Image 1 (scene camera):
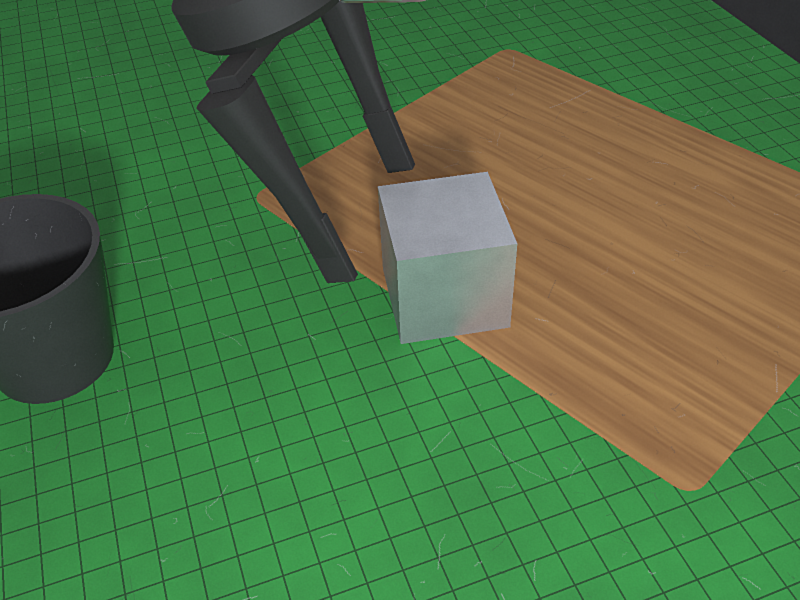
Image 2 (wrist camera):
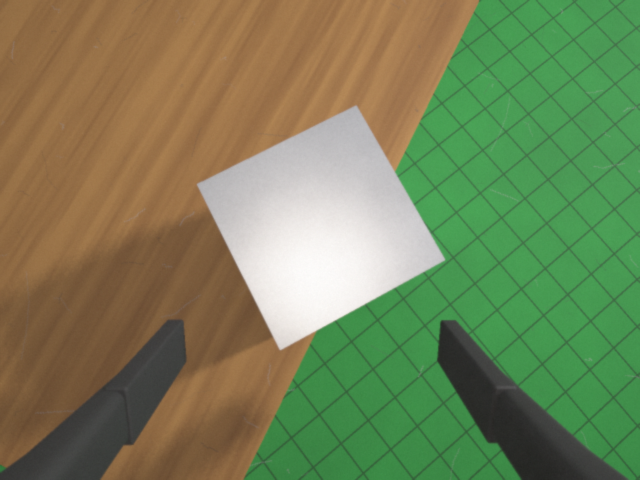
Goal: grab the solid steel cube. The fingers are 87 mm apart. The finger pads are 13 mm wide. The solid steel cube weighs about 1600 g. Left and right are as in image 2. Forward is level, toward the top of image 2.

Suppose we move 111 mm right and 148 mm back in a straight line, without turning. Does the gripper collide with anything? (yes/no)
yes
